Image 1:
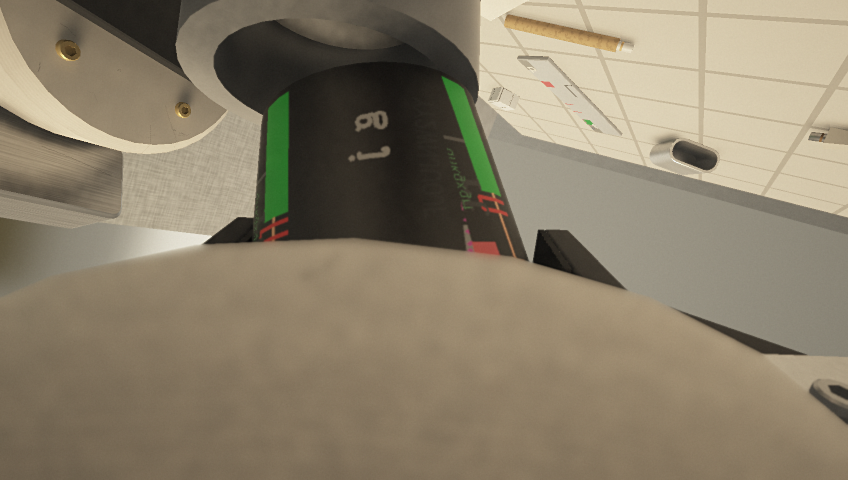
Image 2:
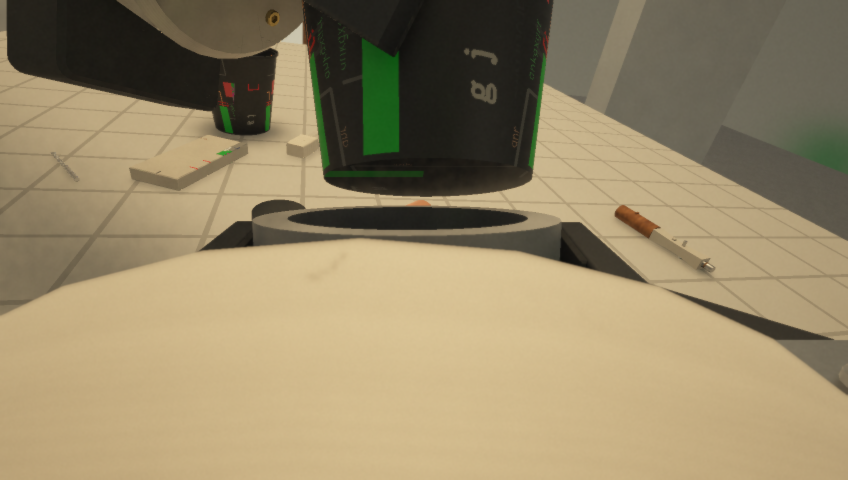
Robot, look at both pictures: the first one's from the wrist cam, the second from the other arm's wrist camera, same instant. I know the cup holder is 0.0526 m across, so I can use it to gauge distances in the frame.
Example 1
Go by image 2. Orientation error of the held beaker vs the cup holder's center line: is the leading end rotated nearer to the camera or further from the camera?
nearer
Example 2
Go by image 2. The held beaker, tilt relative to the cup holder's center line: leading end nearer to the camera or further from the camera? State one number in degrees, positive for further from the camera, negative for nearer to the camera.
-11
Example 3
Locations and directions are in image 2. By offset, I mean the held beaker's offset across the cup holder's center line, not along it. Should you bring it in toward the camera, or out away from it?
In toward the camera
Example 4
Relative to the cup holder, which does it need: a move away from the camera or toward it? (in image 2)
toward
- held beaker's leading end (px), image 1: [371, 127]
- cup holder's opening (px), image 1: [337, 93]
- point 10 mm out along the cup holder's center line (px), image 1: [334, 133]
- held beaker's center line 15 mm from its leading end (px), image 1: [379, 187]
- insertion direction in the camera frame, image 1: [0.04, -0.99, 0.15]
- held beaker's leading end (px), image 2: [427, 182]
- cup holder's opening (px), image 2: [408, 215]
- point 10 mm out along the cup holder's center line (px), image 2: [408, 170]
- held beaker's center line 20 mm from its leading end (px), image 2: [427, 100]
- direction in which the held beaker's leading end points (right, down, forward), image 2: [0.00, 1.00, -0.04]
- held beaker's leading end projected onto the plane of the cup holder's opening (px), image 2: [427, 212]
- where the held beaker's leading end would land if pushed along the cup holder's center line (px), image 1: [373, 98]
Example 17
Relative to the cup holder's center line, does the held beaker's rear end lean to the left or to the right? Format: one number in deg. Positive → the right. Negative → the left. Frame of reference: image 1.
10
